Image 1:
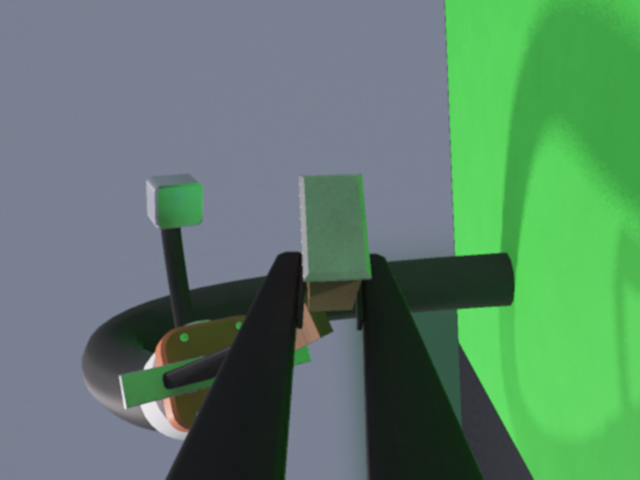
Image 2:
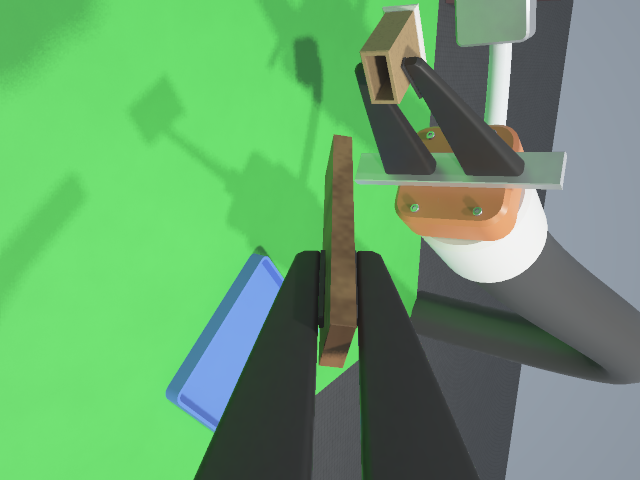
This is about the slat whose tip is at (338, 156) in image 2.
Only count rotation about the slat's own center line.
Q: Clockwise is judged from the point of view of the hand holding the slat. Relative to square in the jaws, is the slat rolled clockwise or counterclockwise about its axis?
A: Clockwise

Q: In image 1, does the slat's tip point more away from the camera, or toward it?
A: Toward

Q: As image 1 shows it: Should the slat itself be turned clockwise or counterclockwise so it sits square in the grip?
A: Clockwise

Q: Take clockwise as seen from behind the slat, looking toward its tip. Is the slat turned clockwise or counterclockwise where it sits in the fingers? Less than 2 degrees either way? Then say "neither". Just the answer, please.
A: Clockwise

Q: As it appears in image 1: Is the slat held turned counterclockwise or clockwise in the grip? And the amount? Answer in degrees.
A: Counterclockwise, 10 degrees

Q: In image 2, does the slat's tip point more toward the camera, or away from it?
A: Away
